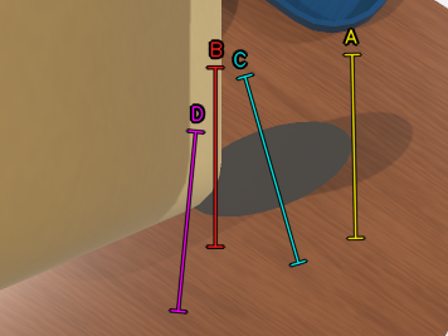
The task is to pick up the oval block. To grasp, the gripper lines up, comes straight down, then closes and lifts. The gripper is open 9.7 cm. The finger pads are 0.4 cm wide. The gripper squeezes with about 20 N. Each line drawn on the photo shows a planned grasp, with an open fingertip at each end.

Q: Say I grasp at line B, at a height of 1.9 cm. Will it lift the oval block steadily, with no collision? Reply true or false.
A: true
